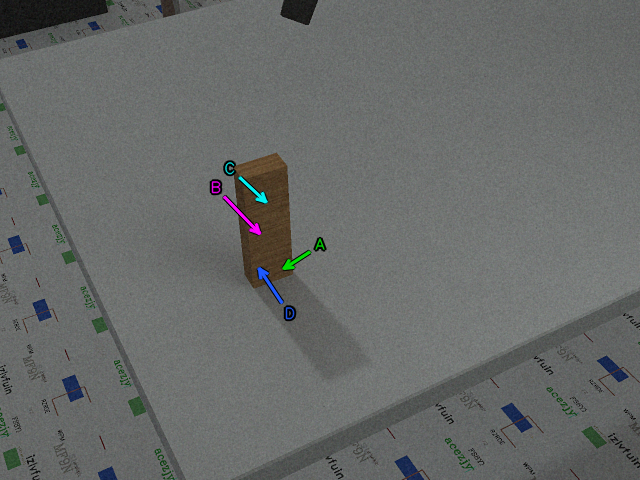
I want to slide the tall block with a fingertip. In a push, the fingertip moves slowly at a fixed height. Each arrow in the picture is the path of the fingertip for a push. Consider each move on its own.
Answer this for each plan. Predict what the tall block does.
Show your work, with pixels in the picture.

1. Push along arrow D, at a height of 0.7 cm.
Center of mass: (264, 223)
Path: (281, 302) to (259, 269)
Looking along the push, its line passes 0.7 cm left of the center of mass.
Pushing on the left turns it clockwise.
Answer: It slides, and turns clockwise by about 25° (seen from above).

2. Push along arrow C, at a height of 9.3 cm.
Center of mass: (264, 223)
Path: (240, 178) to (265, 201)
The push is 9.3 cm up, and the edge of the base is 1.1 cm past the center of mass.
Tipping takes table friction over about 0.1, and most tables have more.
Answer: It starts to tip over.
